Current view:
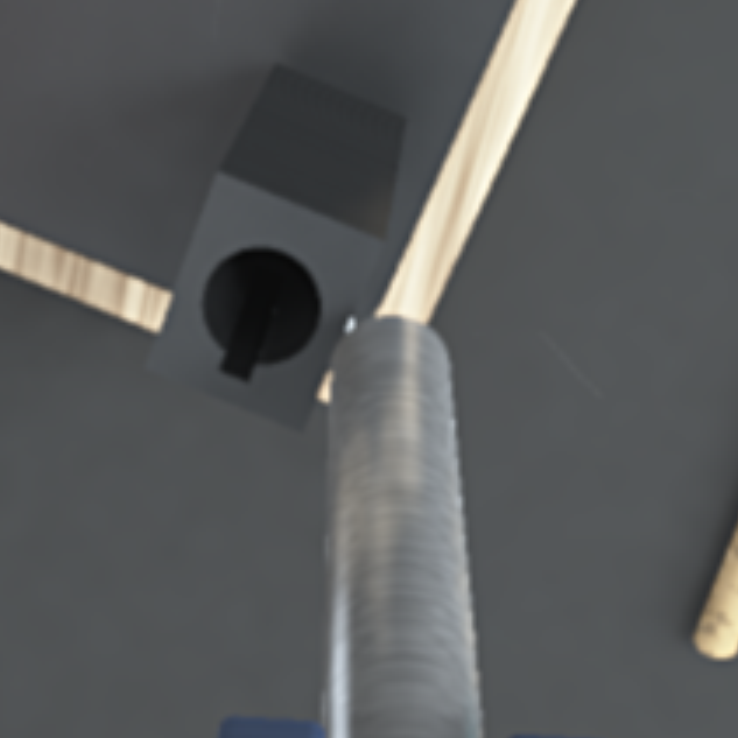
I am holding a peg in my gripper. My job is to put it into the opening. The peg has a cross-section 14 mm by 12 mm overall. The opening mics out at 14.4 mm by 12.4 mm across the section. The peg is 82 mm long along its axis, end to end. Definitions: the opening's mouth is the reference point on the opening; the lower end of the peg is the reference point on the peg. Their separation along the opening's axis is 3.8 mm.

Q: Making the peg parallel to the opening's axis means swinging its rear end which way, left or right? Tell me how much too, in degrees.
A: 5° left
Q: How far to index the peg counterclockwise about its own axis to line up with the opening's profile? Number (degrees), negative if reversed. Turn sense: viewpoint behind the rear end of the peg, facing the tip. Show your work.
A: Across its tip, its midline runs from (330, 369) to (448, 370)
Matched to the opening, that would run from (334, 350) to (442, 389)
So it's rolled about 21° counterclockwise
=> -21
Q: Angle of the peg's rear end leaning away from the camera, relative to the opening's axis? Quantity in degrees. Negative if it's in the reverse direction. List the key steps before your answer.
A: Tip at (389, 369)
50 mm back along its center line: (398, 654)
If it were straight, that would be at (359, 581)
The difference has a component of 65.6 px farther from the camera
At about 11.39 px/mm, that's 65.6 / 11.39 = 5.8 mm
Its rear end leans asin(5.8 / 50) = 7° that way, so its tip points closer to the camera
=> +7
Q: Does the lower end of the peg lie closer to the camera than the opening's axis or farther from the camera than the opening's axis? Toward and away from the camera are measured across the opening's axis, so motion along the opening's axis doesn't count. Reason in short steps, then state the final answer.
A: Tip at (389, 369), opening at (261, 306)
Gap along the axis ≈ 3.8 mm
Pushed straight in, it lands at (390, 357)
Its miss has a component of 19.5 px farther from the camera
Scale that way ≈ 9.48 px/mm
Offset = 19.5 / 9.48 = 2.1 mm
=> farther
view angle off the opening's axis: 18°
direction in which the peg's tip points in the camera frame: [0.07, -0.63, 0.78]
